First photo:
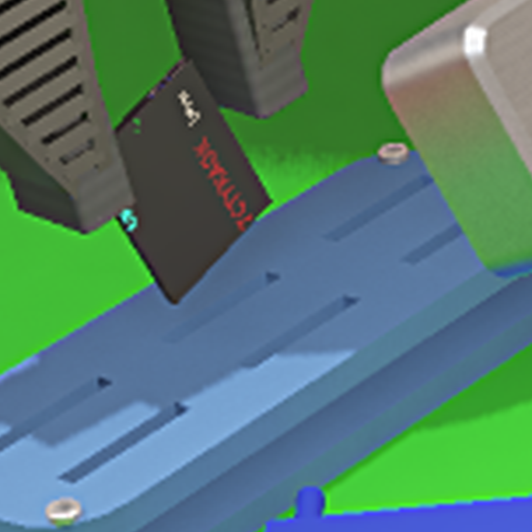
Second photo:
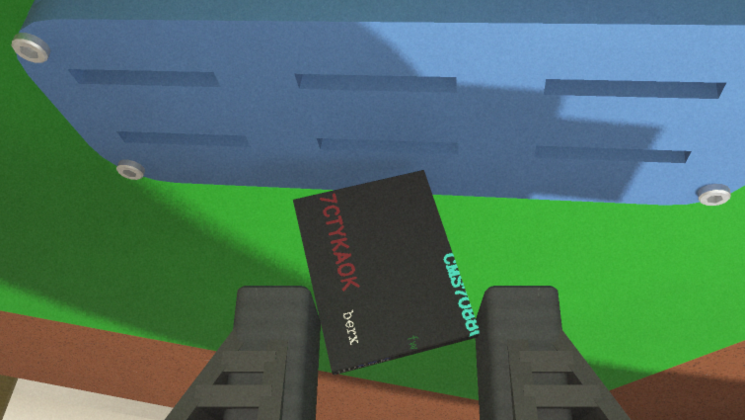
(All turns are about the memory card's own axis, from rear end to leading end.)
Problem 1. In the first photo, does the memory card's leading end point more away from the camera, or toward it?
Away
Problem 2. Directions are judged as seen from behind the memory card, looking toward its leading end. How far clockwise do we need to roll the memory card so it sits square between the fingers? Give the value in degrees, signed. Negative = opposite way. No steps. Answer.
0
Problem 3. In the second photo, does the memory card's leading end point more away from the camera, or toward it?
Away
